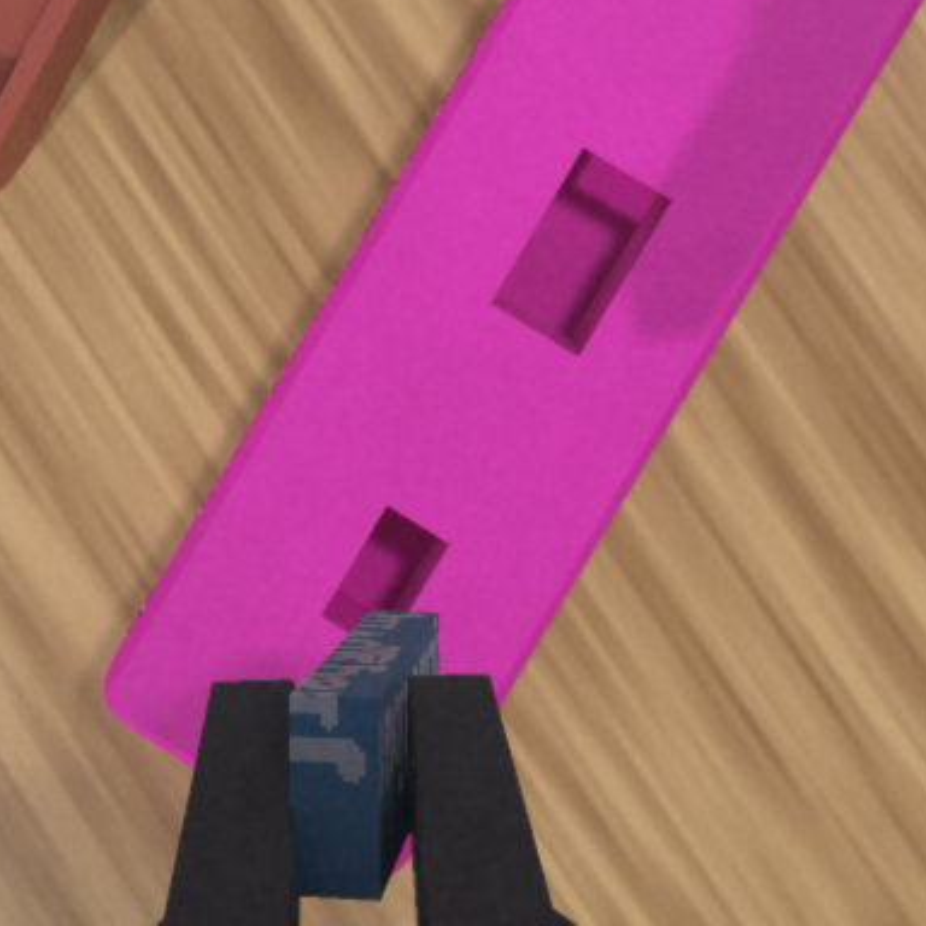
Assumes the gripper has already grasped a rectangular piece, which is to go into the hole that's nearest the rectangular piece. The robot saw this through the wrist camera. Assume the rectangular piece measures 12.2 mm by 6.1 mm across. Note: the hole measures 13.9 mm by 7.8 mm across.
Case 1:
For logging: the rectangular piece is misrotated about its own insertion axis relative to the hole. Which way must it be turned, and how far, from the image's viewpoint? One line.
clockwise 32 degrees
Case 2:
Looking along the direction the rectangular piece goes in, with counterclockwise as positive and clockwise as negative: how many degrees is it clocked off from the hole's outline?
32°
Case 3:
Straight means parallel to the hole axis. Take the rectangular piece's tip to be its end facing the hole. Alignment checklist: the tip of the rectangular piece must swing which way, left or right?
left
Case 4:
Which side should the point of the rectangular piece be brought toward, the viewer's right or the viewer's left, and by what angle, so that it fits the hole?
The viewer's left, 7°
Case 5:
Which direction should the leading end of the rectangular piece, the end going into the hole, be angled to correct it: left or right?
left
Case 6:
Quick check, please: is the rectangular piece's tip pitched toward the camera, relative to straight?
No
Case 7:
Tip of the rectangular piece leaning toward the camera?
No
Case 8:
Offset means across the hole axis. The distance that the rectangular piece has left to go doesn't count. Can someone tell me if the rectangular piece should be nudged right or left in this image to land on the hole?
It should be nudged left.
